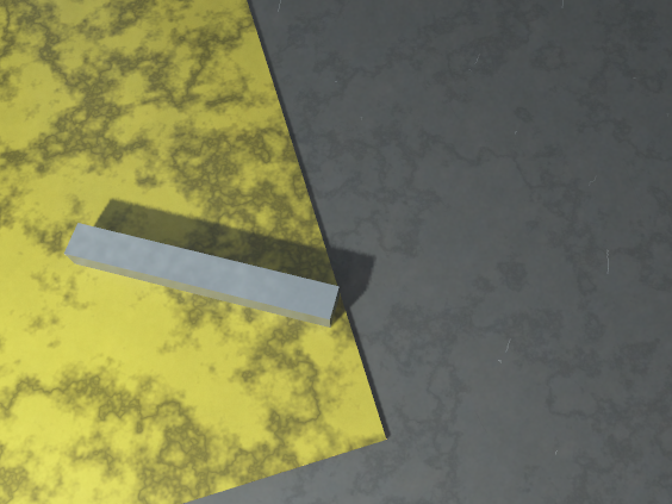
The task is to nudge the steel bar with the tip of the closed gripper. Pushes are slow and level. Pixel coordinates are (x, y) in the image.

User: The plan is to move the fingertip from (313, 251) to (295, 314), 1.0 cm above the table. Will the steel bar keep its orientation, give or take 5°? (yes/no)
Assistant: no
